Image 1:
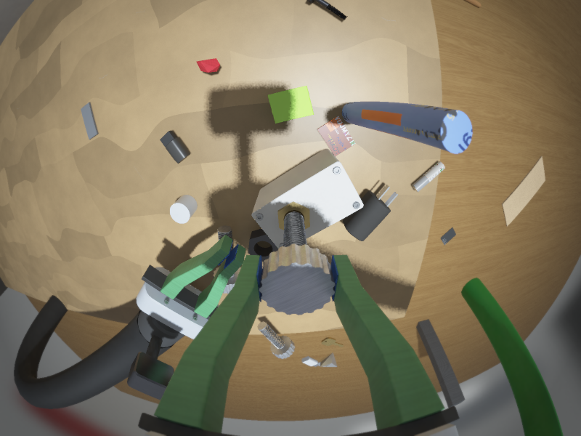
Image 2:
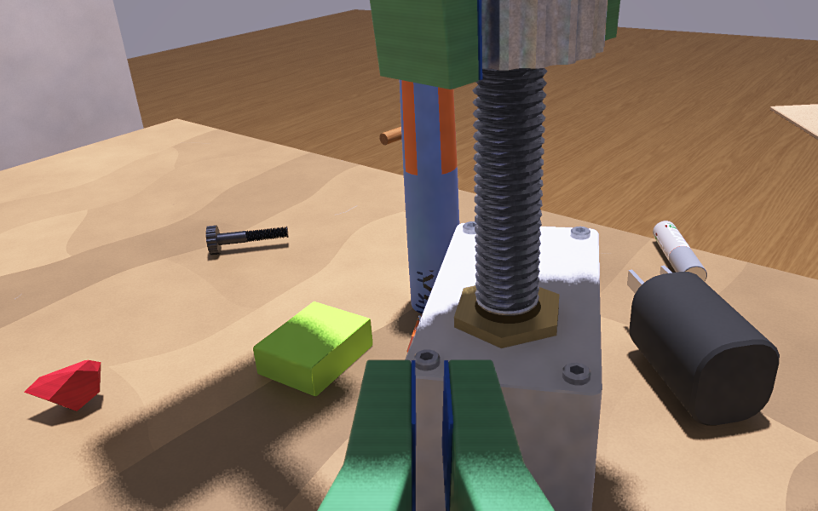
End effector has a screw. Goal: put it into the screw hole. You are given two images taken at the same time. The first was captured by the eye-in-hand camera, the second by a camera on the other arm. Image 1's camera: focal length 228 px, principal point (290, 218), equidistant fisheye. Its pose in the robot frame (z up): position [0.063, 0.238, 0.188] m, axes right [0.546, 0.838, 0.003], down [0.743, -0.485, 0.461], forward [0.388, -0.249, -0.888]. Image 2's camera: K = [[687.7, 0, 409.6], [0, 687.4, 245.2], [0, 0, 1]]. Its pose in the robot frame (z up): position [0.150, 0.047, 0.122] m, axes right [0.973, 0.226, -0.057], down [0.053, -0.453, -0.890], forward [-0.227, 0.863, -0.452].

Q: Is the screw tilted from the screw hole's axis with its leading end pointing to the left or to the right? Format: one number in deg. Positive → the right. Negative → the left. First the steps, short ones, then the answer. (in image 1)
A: Leading end at (294, 220)
50 mm back along its center line: (295, 259)
If it were straight, that would be at (295, 259)
The difference has a component of 0.5 px to the right
At about 1.68 px/mm, that's 0.5 / 1.68 = 0.3 mm
Its rear end leans asin(0.3 / 50) = 0° that way
=> 0

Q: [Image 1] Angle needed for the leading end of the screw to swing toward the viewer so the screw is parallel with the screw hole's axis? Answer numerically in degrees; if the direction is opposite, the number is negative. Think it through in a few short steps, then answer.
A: If it were straight, the screw would be seen about 28° from end-on
It's seen about 28° from end-on
Its rear end leans 28 - 28 = 0°
=> 0

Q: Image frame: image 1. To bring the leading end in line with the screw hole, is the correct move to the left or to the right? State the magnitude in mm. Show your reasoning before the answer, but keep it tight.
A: Leading end at (294, 220), screw hole at (294, 219)
Gap along the axis ≈ 1.5 mm
Pushed straight in, it lands at (294, 219)
Its miss has a component of 0.1 px to the left
Scale that way ≈ 1.26 px/mm
Offset = 0.1 / 1.26 = 0.1 mm
=> right, 0.1 mm
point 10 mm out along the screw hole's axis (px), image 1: (294, 225)
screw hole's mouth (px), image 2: (507, 305)
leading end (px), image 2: (506, 300)
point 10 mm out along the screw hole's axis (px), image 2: (507, 270)
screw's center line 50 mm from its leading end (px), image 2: (509, 104)
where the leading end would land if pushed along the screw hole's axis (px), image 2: (506, 305)

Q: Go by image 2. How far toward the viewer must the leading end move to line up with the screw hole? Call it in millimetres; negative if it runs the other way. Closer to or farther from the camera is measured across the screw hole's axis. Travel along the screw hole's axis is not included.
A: 0.1

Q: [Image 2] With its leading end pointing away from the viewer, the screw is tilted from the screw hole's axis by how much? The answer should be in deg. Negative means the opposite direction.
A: 0
